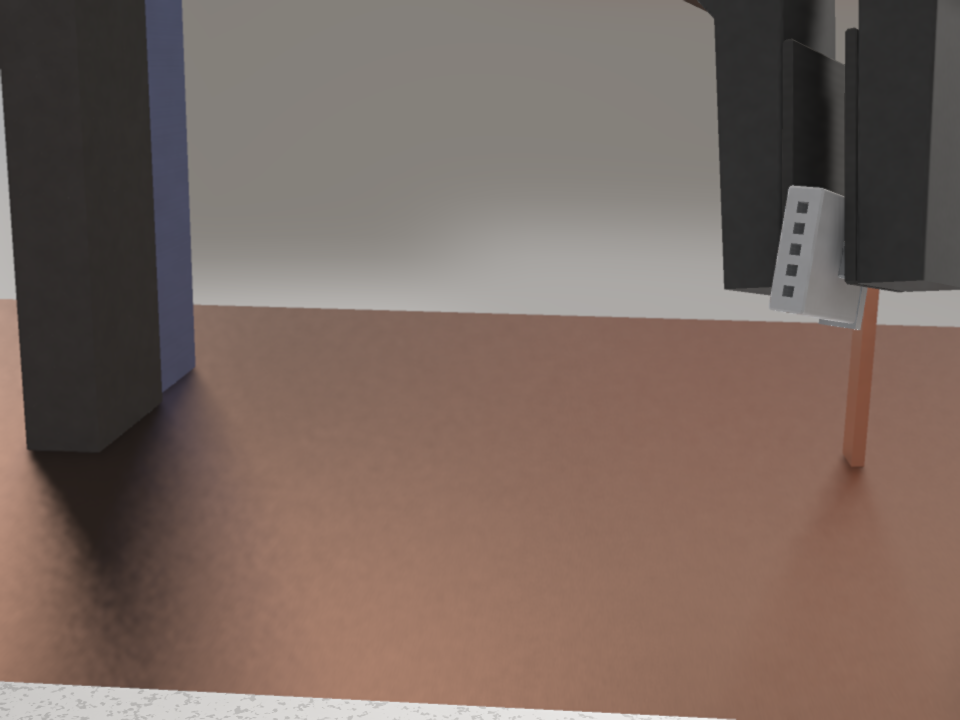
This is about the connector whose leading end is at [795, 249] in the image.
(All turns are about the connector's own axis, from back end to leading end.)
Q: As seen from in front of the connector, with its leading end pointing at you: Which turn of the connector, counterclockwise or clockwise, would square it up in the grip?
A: Counterclockwise

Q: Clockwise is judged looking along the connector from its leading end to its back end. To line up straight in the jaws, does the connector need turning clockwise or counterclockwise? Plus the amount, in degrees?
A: Counterclockwise, 9°

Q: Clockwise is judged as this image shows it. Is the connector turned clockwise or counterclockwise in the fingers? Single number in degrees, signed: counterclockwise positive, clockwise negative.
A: -9
